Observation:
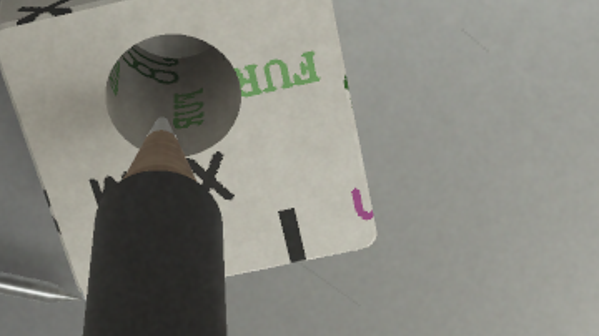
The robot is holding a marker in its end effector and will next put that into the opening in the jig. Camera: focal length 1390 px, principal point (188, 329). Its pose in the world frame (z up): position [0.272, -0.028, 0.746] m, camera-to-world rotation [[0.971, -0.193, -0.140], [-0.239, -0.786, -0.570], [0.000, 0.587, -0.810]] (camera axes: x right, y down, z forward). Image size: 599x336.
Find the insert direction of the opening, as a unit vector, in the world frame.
[0.00, 0.00, -1.00]
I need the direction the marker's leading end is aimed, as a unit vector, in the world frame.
[0.00, 0.00, -1.00]
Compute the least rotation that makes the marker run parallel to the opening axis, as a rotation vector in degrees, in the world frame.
[0, 0, 0]
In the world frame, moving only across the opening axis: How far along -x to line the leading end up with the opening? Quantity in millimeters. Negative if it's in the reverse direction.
-1.9
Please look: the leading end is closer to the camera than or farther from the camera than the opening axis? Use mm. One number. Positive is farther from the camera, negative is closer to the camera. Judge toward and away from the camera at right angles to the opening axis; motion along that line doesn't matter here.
0.8
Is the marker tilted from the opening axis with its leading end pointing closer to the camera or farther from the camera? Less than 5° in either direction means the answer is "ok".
ok
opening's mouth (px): (173, 97)
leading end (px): (162, 121)
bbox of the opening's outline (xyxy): [105, 34, 240, 157]
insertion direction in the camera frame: [0.00, -0.59, 0.81]
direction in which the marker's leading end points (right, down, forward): [0.00, -0.59, 0.81]
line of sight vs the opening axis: 26°
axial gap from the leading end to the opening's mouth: 7.4 mm
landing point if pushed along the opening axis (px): (162, 101)
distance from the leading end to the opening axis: 2.0 mm
